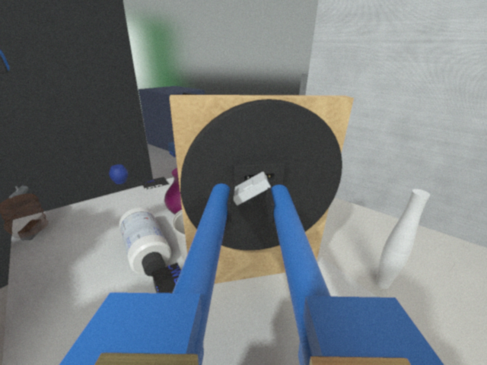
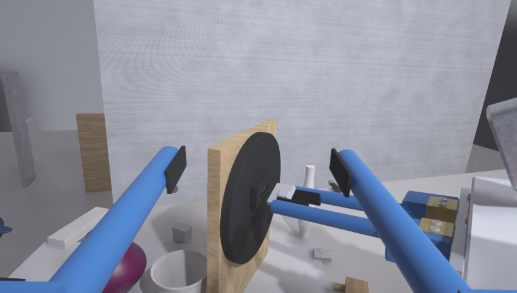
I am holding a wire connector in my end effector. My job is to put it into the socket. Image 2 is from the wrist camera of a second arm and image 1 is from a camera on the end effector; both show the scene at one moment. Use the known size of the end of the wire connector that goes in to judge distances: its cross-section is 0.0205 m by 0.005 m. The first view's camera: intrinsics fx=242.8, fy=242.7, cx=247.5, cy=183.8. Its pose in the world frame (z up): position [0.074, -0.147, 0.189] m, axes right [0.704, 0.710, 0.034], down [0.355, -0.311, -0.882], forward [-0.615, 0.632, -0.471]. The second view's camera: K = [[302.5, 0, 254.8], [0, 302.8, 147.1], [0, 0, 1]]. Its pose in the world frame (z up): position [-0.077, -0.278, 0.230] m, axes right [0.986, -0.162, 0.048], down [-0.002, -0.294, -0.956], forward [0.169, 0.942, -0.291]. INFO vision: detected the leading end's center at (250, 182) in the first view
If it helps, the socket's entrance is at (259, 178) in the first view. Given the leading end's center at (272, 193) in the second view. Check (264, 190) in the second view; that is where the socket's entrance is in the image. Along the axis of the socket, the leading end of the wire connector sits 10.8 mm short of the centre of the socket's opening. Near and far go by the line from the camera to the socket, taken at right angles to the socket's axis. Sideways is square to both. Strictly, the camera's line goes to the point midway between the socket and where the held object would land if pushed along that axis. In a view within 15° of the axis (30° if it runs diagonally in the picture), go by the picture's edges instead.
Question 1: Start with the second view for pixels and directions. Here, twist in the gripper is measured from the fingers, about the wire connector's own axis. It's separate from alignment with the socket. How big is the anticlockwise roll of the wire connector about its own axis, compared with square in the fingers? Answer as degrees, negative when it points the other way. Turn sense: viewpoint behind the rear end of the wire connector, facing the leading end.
32

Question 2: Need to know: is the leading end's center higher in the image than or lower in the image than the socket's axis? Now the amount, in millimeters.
lower, 1.3 mm

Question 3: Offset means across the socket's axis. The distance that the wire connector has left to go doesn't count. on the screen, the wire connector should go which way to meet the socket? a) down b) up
b

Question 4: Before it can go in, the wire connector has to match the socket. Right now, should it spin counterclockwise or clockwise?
clockwise

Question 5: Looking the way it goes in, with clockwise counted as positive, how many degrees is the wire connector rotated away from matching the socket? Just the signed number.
-32

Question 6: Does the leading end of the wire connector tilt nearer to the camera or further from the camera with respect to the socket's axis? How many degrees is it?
further, 15 deg

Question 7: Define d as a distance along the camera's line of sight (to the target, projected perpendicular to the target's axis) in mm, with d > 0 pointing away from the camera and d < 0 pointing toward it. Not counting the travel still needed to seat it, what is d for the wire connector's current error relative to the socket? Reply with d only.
-9.1

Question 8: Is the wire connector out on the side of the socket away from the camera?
No
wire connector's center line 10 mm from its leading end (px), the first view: (251, 188)
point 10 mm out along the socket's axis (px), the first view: (263, 184)
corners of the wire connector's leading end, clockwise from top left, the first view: (234, 187), (263, 171), (267, 177), (239, 193)
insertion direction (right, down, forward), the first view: [-0.22, -0.47, 0.86]
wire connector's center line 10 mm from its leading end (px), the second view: (282, 195)
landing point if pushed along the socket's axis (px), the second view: (261, 191)
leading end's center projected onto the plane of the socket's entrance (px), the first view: (247, 175)
